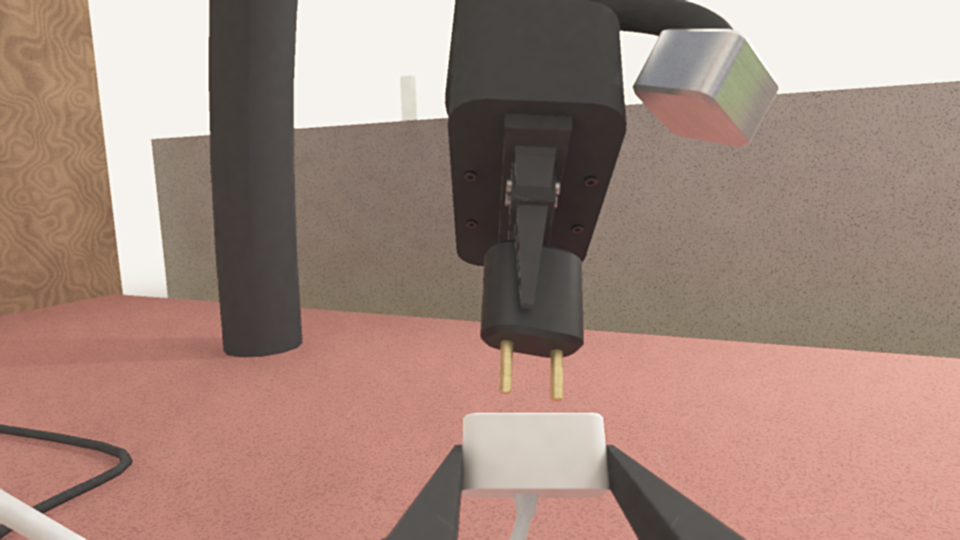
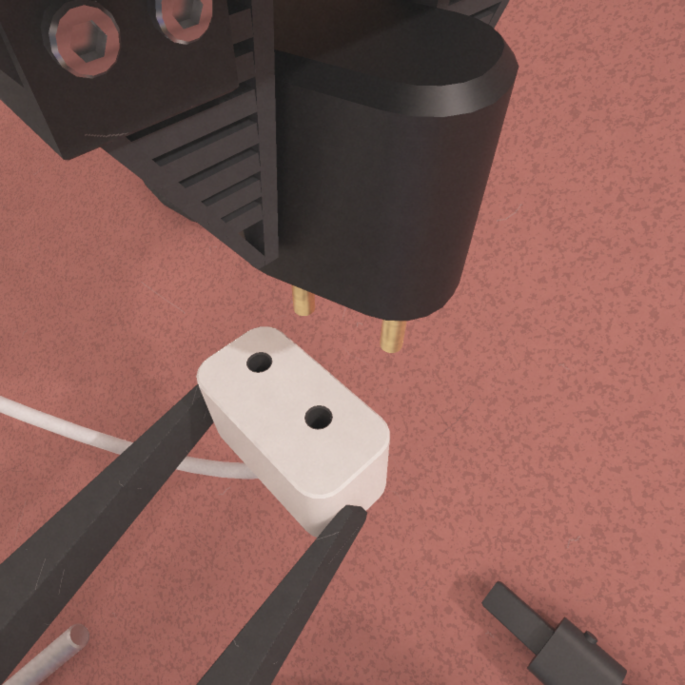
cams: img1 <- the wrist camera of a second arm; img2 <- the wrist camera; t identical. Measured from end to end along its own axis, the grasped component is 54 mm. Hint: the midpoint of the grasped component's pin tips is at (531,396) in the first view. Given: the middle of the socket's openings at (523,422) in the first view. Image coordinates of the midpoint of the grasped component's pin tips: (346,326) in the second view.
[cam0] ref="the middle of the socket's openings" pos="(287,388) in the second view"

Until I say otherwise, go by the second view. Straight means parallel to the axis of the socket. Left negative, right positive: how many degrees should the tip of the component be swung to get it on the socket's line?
2°
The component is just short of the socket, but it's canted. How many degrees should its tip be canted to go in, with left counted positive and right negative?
-2°
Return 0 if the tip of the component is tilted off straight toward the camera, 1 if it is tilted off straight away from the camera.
1
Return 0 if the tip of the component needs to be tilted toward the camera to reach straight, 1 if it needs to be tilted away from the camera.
0
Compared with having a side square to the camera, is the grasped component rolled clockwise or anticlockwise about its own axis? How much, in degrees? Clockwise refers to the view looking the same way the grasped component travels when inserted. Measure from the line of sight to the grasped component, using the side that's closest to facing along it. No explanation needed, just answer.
Clockwise, 26 deg
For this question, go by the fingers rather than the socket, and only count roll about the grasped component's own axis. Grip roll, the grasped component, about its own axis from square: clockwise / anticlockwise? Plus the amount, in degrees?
Anticlockwise, 19 deg
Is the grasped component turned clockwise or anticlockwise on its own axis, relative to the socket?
Anticlockwise
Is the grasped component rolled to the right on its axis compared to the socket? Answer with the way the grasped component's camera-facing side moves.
Yes
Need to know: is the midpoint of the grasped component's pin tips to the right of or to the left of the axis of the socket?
Right
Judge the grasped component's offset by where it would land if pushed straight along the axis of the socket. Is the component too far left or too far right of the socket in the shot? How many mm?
Right, 13.0 mm
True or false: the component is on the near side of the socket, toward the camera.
False
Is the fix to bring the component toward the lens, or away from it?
Toward the lens, 4.8 mm.
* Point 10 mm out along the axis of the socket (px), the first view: (522,390)
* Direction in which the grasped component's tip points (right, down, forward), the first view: [-0.05, 0.89, -0.46]
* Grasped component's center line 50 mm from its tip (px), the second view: (355,66)
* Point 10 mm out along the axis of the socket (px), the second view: (282,359)
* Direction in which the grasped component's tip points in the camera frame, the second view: [-0.01, 0.60, 0.80]
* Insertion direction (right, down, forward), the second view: [0.03, 0.63, 0.78]
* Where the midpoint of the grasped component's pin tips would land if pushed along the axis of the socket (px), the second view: (347,363)
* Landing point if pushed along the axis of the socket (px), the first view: (532,431)
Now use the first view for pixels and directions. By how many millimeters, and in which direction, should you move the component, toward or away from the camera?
13.6 mm toward the camera
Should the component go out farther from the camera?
No
